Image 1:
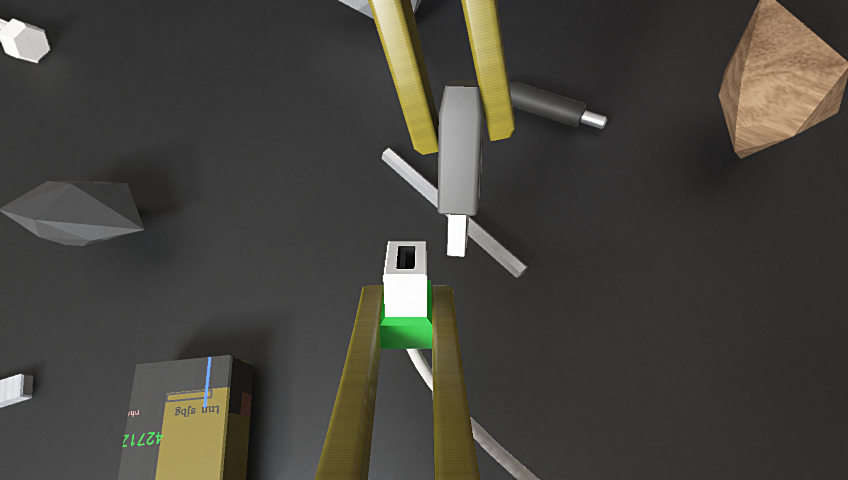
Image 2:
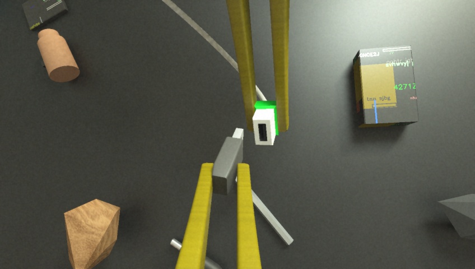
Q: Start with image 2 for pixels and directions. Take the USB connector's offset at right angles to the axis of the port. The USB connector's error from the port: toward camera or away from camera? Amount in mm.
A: Away from camera, 7.2 mm.
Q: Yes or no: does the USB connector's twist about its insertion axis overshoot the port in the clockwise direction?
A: Yes
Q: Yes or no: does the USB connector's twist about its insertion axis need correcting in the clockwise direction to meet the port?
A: No
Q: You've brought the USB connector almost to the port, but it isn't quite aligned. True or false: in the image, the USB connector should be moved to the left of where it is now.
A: False
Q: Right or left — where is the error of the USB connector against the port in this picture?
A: Left
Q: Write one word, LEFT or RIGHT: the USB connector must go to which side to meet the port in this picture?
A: RIGHT
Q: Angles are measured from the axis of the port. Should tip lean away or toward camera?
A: away
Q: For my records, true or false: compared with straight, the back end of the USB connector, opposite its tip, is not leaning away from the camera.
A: False
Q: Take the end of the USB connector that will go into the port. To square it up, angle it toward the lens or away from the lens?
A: Away from the lens
